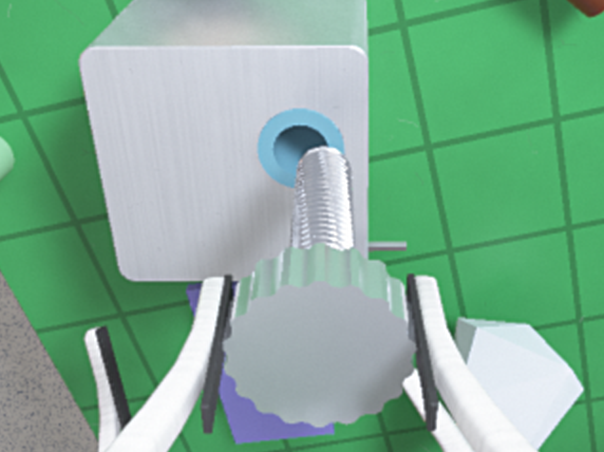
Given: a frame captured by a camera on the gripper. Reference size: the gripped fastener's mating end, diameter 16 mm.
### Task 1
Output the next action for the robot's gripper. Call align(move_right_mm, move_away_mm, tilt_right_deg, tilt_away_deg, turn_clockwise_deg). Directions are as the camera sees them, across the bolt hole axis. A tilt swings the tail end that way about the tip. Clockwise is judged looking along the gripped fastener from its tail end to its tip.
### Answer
align(-7.5, 4.8, -2, -1, 0)
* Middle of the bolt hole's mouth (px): (300,150)
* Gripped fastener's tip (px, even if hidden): (324,171)
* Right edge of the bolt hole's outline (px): (328,154)
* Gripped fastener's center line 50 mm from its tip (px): (321,276)
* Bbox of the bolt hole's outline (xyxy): [273, 125, 328, 175]
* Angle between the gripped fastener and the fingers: 2°
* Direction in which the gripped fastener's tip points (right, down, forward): [-0.01, -0.54, 0.84]
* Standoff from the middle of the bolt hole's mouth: 21 mm
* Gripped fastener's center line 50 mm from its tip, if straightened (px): (315,271)
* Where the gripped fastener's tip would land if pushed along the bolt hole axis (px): (326,139)
